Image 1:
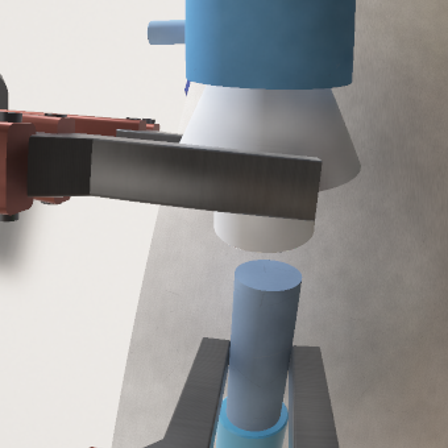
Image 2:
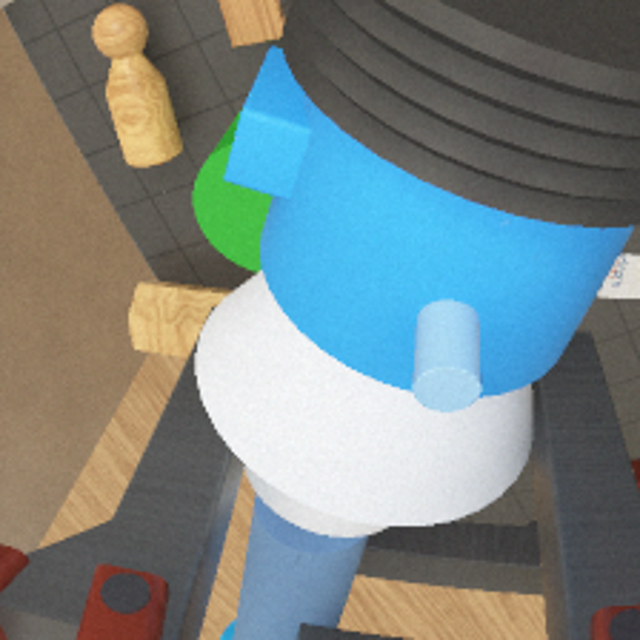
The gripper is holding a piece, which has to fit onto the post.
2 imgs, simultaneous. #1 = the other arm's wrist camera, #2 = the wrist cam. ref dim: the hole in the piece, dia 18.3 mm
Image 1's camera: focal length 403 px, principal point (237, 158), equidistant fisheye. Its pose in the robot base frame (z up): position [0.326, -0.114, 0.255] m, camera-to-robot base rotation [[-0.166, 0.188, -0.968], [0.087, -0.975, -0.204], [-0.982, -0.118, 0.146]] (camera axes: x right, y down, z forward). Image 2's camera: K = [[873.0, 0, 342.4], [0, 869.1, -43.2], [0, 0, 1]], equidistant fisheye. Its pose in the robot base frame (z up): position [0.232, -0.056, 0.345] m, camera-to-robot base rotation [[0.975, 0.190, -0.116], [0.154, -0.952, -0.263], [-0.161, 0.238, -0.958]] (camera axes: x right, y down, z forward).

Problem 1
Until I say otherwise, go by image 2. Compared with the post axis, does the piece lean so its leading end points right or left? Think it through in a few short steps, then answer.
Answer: Leading end at (331, 464)
50 mm back along its center line: (457, 189)
If it were straight, that would be at (398, 167)
The difference has a component of 62.0 px right
At about 9.4 px/mm, that's 62.0 / 9.4 = 6.6 mm
Its rear end leans asin(6.6 / 50) = 8° that way, so its leading end points left
So: Left
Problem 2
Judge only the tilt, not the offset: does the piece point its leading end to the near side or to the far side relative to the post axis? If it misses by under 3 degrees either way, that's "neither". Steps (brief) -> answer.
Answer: If it were straight, the piece would be seen about 40° from end-on
It's seen about 39° from end-on
Its rear end leans 40 - 39 = 1° to the near side, so its leading end points to the far side
So: neither
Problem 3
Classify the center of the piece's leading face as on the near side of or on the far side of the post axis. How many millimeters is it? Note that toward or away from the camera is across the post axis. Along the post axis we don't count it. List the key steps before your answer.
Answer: Image 2: leading end at (331, 464), post at (314, 506)
Image 1: leading end at (264, 227), post at (268, 274)
Let g be the gap along the axis, d the offset away from image 2's camera, and s the offset to the right in image 2
s ≈ 0.9 mm
In image 2 it looks 6.5 mm out along the axis: 0.6 g + 0.8 d = 6.5
In image 1 it looks 11.7 mm out along the axis: 0.89 g - 0.02 d - 0.46 s = 11.7
Solving: g = 13.6 mm, d = -2.0 mm
So: Near side, 2.0 mm
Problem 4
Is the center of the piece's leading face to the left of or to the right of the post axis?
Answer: Right
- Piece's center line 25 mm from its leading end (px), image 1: (267, 130)
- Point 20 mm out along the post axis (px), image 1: (274, 202)
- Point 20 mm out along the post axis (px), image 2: (333, 423)
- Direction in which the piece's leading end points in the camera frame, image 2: [-0.27, 0.90, 0.33]
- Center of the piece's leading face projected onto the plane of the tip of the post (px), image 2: (318, 517)
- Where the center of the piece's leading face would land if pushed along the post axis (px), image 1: (260, 275)
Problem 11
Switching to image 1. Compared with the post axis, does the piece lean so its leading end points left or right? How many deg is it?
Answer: Right, 2 degrees
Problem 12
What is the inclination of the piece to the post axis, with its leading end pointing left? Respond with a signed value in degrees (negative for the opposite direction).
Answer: -2
